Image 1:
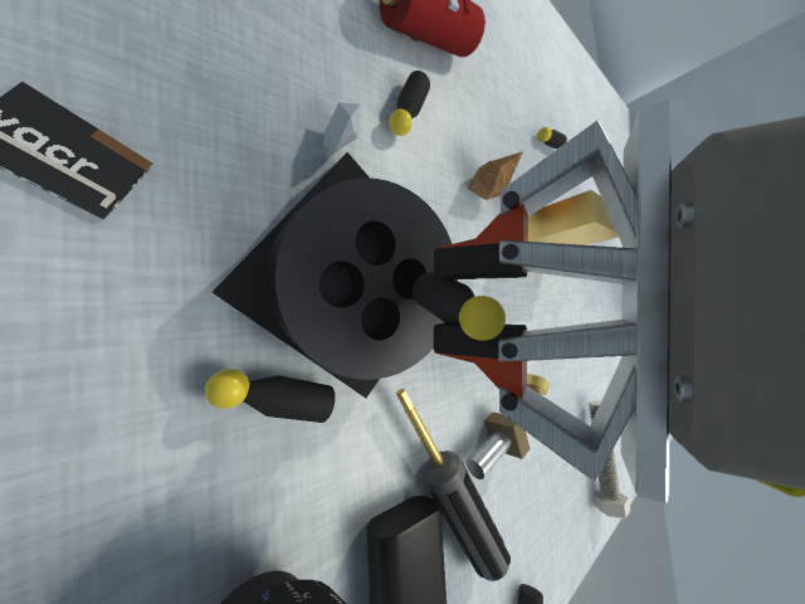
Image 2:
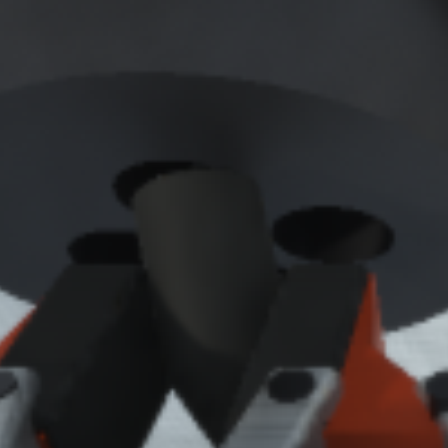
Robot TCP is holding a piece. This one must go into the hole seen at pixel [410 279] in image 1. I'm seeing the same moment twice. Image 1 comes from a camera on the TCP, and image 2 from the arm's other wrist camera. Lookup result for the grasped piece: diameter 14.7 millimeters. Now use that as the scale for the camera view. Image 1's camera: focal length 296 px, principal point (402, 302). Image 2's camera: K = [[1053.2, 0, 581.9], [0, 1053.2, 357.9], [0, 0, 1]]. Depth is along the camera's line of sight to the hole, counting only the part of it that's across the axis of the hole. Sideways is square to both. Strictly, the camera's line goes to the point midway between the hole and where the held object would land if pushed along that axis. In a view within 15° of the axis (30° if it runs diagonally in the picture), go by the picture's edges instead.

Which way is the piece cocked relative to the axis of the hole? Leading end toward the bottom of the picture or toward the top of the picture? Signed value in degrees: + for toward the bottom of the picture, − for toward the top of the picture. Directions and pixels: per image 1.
-11

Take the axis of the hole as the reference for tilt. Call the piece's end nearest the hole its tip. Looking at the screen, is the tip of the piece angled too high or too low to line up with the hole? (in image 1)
Too high

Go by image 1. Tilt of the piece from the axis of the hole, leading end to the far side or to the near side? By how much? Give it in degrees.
far side, 10°

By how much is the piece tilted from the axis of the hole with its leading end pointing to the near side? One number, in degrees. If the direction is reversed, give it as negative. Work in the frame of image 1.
-10

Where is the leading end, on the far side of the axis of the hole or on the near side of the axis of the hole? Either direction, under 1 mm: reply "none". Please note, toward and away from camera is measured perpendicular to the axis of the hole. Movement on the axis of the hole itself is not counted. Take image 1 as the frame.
far side

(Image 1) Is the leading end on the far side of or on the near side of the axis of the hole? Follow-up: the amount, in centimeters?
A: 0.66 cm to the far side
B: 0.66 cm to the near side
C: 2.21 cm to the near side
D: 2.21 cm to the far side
A
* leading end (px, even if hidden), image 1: (428, 289)
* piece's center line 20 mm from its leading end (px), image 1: (453, 302)
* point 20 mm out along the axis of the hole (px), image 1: (441, 279)
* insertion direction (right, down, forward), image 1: [-0.51, -0.07, 0.86]
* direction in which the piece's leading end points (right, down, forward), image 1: [-0.34, -0.26, 0.90]
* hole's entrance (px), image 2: (184, 196)
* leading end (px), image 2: (196, 192)
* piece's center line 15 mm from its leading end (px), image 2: (220, 310)
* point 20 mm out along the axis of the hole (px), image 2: (172, 342)
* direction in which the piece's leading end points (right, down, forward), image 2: [-0.25, -0.95, 0.19]
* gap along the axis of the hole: 0.36 cm
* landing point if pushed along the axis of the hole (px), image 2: (198, 166)
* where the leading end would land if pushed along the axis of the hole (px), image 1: (423, 289)
